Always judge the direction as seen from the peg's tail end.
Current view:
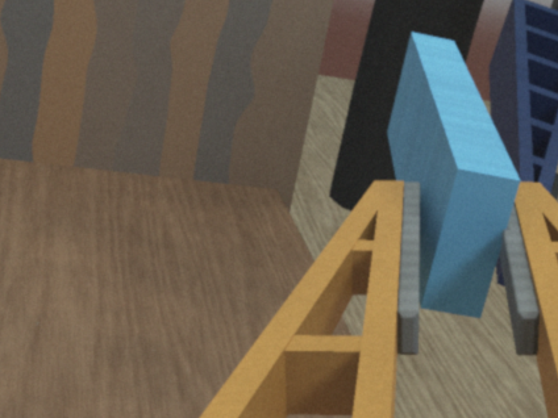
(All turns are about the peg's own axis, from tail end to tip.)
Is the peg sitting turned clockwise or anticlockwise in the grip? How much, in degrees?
Clockwise, 13°
